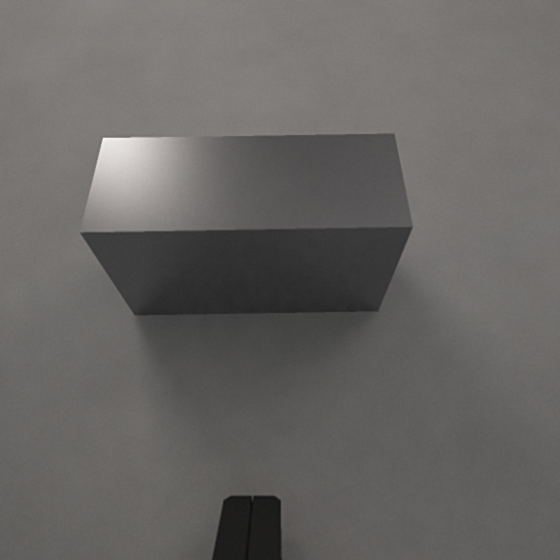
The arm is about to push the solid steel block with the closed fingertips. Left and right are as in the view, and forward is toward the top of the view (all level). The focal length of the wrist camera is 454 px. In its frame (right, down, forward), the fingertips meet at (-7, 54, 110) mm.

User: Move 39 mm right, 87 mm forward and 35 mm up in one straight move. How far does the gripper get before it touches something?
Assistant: About 63 mm
